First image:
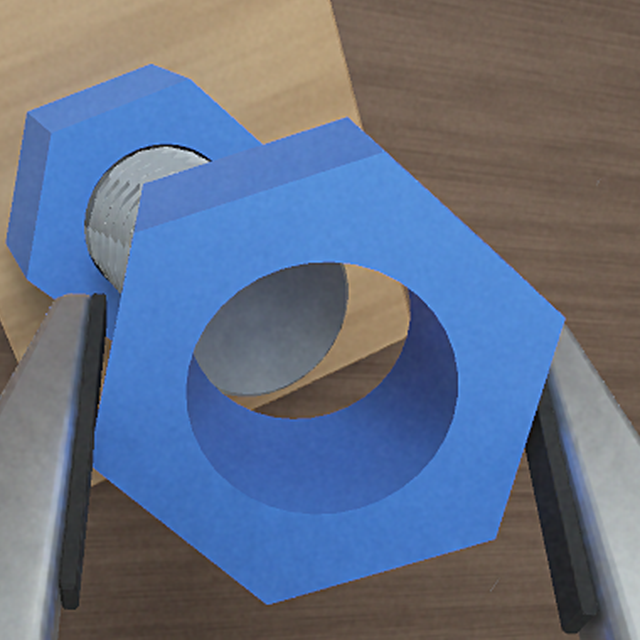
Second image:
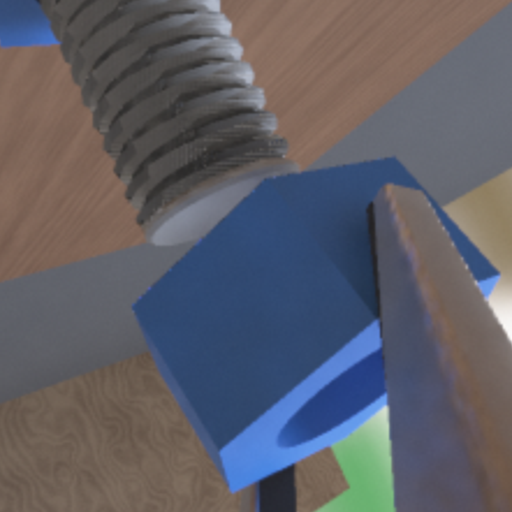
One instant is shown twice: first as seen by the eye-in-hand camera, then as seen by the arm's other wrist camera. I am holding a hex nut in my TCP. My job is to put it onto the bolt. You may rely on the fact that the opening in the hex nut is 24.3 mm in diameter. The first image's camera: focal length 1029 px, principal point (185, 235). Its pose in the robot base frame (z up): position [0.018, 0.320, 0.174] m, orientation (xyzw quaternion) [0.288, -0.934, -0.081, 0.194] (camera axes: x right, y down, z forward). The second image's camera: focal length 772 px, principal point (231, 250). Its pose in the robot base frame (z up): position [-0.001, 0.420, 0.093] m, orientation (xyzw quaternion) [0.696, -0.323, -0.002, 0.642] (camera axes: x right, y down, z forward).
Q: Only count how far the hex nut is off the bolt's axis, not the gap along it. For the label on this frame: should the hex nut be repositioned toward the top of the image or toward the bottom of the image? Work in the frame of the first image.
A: Bottom

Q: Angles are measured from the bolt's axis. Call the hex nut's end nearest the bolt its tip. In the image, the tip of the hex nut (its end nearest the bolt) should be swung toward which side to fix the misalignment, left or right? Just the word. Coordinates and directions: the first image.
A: left
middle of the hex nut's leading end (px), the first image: (298, 316)
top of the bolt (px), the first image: (262, 308)
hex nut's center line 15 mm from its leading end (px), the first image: (314, 369)
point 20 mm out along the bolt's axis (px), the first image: (339, 373)
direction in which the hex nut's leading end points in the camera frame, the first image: [0.00, -0.26, 0.97]
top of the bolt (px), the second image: (225, 209)
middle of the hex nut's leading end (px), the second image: (269, 267)
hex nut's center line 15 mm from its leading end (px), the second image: (333, 355)
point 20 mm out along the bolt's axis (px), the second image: (287, 344)
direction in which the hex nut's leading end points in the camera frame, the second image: [-0.52, -0.73, 0.43]
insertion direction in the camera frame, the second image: [-0.41, -0.89, 0.18]
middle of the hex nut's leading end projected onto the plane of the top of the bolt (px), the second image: (239, 205)
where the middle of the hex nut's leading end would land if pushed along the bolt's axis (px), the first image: (263, 288)

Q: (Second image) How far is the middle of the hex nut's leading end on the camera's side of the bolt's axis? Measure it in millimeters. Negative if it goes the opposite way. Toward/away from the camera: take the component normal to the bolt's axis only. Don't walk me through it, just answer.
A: -1

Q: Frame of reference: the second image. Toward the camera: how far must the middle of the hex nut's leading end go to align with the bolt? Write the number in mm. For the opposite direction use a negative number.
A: 1
